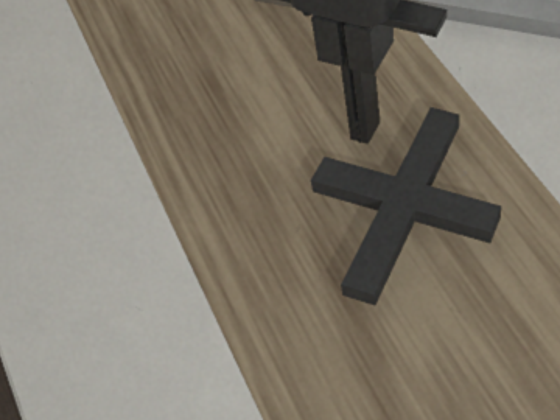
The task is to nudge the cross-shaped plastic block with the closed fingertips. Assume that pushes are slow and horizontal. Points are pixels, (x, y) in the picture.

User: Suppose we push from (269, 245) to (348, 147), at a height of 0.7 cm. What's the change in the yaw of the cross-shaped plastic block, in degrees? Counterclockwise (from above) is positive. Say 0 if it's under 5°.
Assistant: -33
